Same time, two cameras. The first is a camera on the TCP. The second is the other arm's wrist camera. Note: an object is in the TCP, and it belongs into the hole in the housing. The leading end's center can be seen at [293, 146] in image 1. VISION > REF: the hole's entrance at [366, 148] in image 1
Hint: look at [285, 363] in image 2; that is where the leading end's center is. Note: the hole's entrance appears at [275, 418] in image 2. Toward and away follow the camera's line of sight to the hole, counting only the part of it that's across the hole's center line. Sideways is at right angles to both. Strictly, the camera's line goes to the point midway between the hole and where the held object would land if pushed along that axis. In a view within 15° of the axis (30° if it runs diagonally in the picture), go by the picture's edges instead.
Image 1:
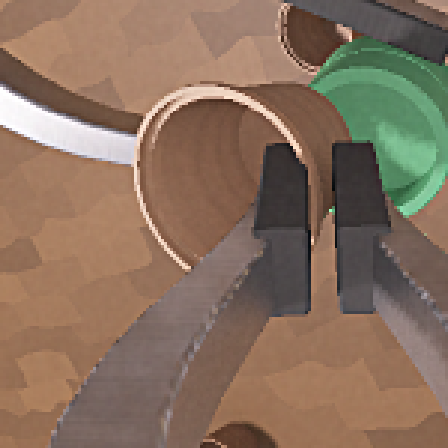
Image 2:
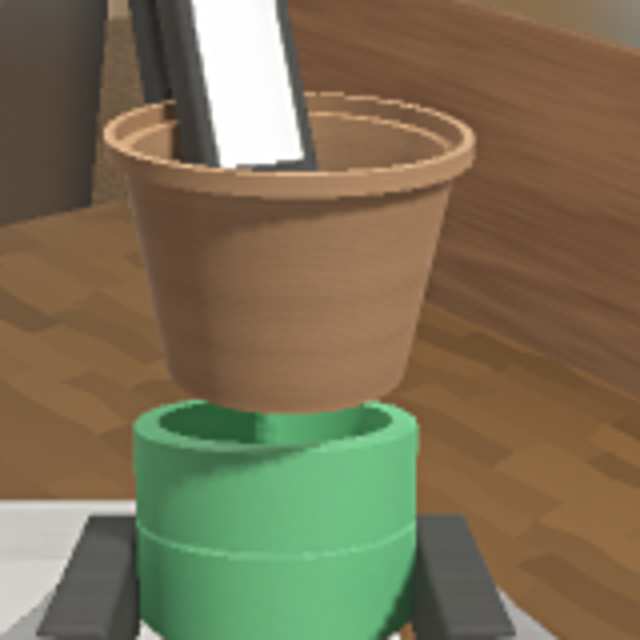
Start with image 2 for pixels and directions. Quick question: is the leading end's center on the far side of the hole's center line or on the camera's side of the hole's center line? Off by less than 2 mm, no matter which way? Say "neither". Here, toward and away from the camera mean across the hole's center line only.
camera's side
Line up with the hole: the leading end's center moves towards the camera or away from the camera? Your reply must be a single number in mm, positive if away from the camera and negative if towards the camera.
12.6
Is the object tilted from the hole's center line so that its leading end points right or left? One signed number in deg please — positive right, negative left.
-1.0
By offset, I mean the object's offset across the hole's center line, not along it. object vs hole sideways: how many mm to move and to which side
1.2 mm, left
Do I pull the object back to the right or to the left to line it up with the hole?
left
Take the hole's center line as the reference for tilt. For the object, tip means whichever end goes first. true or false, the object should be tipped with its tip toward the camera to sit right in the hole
true
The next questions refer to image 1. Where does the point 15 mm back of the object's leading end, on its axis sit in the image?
[252, 171]
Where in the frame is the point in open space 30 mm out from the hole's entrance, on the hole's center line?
[332, 218]
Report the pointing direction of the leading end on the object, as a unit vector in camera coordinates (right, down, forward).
[0.46, -0.28, 0.85]
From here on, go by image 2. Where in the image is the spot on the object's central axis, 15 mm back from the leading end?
[287, 227]
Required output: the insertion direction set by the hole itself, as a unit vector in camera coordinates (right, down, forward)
[0.01, 0.97, 0.25]
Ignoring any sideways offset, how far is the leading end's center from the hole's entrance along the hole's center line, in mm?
8.5 mm
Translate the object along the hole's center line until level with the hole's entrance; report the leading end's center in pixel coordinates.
[286, 441]
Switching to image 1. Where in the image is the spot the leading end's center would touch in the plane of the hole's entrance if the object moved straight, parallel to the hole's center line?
[304, 129]
